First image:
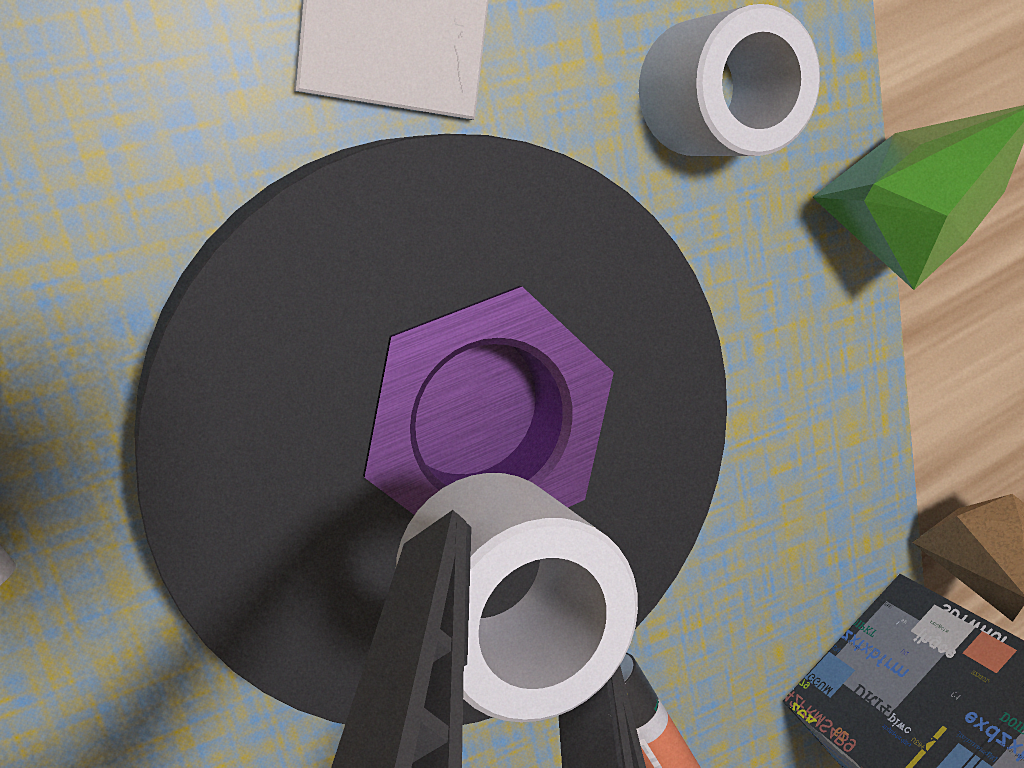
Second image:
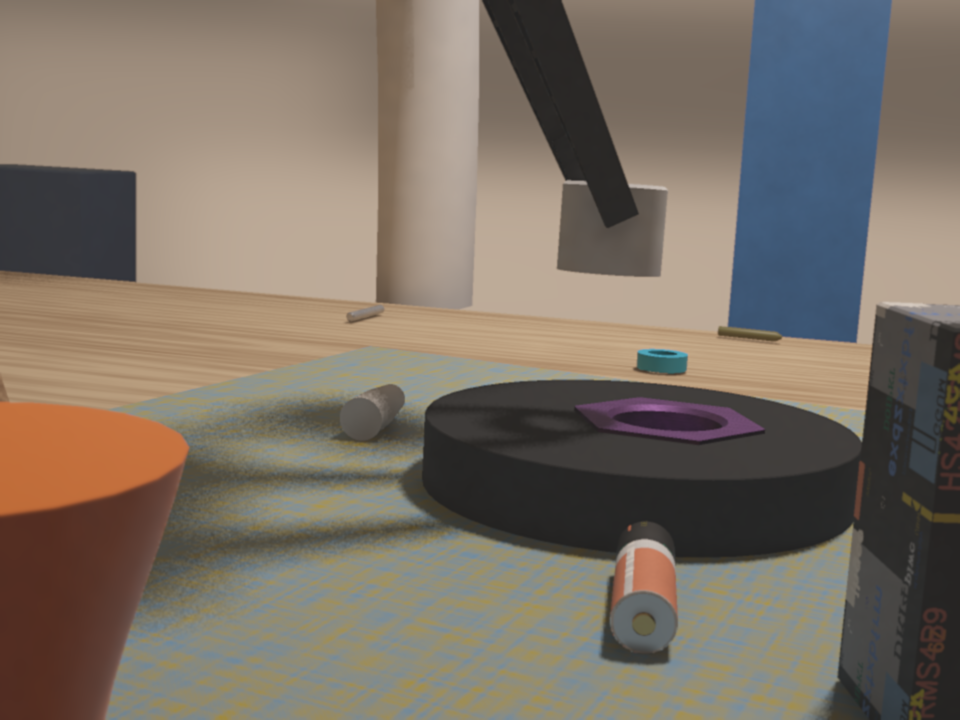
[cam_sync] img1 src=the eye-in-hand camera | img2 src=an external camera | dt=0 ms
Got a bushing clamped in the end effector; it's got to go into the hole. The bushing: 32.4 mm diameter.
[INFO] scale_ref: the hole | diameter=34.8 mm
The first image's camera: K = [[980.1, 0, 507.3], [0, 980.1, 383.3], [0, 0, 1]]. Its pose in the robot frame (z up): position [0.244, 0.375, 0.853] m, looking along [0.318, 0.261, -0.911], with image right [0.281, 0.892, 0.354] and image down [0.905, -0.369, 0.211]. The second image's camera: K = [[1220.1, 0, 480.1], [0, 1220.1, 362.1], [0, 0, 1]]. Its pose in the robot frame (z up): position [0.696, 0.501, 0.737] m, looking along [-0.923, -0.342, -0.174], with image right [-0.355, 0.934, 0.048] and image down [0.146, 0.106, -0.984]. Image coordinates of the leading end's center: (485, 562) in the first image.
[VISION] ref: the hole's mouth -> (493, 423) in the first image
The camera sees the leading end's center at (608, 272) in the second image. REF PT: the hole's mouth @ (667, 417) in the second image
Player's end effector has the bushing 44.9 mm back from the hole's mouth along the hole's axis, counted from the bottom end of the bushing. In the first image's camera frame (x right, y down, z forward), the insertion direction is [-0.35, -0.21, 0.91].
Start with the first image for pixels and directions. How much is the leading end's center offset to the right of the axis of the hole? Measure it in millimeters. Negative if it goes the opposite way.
-18

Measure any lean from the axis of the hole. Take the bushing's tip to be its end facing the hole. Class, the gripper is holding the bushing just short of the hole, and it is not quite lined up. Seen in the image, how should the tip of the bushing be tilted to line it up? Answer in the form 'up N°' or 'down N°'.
up 2°

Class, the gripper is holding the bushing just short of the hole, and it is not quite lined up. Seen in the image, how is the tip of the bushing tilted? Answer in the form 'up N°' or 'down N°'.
down 2°

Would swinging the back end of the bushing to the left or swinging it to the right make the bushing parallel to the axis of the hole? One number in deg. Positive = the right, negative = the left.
+1

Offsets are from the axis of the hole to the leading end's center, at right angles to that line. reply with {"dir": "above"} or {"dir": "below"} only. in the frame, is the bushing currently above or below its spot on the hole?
{"dir": "below"}

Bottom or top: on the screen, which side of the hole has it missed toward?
bottom
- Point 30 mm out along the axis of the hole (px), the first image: (546, 461)
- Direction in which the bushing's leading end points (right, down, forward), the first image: [-0.34, -0.17, 0.92]
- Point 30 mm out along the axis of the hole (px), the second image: (674, 323)
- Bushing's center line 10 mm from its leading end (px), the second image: (610, 240)
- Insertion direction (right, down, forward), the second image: [-0.05, 0.98, 0.17]
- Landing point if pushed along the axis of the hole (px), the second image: (599, 413)
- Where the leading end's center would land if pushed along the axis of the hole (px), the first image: (416, 484)

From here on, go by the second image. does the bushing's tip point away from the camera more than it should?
no
